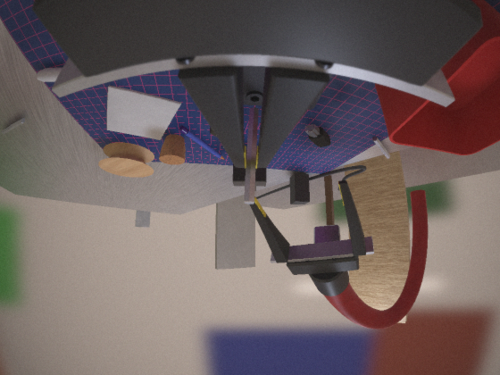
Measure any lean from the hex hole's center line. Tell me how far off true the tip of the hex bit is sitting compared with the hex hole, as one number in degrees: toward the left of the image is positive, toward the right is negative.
-2°
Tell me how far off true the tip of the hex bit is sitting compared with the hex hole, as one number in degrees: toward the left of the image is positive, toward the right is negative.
-2°
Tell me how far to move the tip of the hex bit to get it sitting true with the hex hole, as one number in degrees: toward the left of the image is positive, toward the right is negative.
2°
